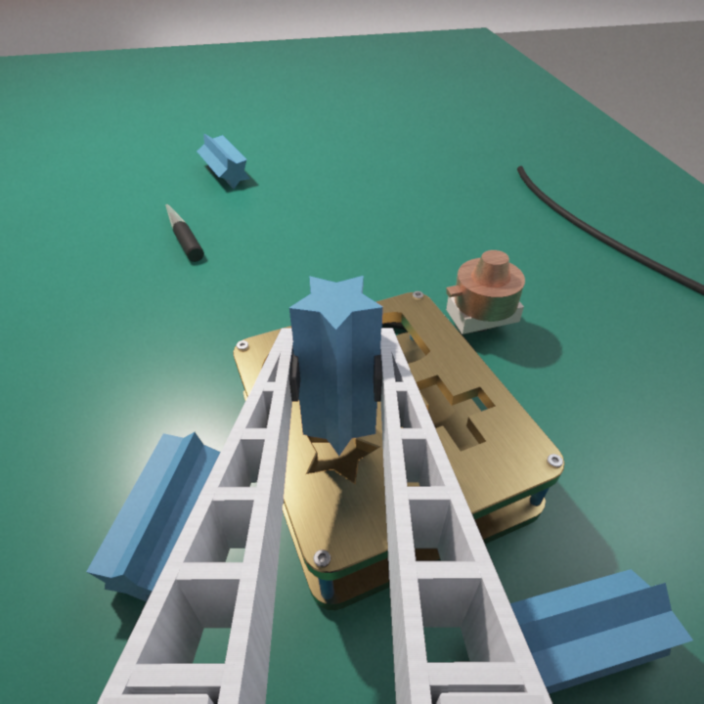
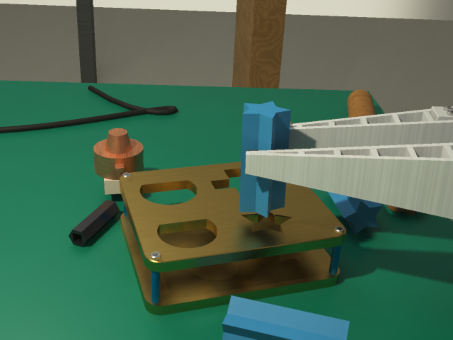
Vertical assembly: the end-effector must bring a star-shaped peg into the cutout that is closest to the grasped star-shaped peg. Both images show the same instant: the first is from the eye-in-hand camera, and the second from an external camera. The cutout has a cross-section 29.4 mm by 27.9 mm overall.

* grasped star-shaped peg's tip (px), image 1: [339, 425]
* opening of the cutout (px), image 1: [339, 449]
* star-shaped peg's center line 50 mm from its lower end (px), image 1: [336, 325]
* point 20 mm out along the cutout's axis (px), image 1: [336, 418]
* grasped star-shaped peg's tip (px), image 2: [259, 205]
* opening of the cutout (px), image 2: [267, 220]
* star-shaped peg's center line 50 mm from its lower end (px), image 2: [263, 127]
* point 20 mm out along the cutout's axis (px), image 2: [269, 191]
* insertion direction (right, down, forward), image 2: [-0.05, 0.89, 0.46]
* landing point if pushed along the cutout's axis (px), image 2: [258, 219]
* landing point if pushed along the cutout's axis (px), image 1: [340, 439]
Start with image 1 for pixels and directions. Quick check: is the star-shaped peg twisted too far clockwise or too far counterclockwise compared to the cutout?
clockwise
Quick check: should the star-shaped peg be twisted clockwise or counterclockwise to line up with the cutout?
counterclockwise
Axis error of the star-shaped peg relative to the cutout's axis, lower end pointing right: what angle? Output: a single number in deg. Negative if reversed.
-1
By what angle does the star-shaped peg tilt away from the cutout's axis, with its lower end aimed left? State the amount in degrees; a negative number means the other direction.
1
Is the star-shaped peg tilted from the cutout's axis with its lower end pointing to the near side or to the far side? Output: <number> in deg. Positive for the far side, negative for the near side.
-2
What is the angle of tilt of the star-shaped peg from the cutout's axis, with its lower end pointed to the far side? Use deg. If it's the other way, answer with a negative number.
-2
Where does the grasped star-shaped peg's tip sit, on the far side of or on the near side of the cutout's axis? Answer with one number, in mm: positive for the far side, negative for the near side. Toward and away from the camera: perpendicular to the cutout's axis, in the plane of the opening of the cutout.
5
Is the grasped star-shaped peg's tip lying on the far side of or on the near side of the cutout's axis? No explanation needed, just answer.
far side
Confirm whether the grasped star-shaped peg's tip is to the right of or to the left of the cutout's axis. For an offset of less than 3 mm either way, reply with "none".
none
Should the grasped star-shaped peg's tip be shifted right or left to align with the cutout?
left
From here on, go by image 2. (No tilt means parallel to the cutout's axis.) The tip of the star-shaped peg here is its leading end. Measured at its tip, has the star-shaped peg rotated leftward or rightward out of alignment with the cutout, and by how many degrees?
Rightward, 2°
